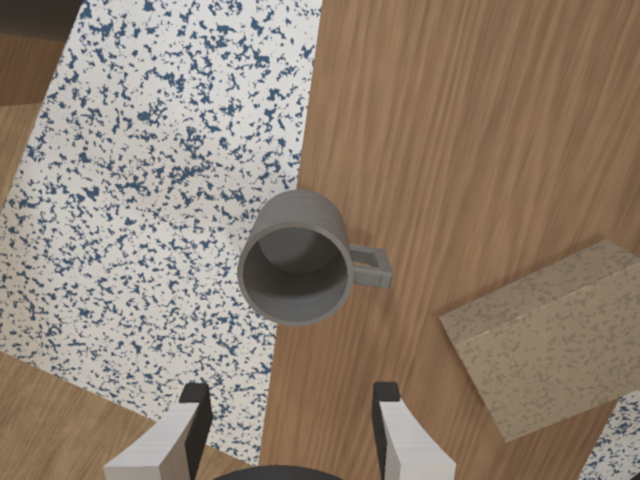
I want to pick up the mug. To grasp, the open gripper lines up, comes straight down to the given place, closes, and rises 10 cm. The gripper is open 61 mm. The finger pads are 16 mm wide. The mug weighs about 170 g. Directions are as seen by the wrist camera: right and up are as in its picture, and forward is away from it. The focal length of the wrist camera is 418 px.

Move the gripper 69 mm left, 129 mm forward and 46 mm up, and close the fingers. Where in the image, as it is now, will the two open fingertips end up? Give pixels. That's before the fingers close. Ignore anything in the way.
(160, 262) and (248, 261)

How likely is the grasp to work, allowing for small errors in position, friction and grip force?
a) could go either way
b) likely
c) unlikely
c

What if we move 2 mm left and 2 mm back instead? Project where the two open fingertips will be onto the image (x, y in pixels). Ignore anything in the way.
(204, 404) and (367, 403)

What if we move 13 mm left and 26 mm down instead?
(177, 470) and (338, 468)

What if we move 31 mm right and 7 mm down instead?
(292, 420) and (453, 419)

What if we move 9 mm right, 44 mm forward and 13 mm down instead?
(253, 393) and (378, 392)
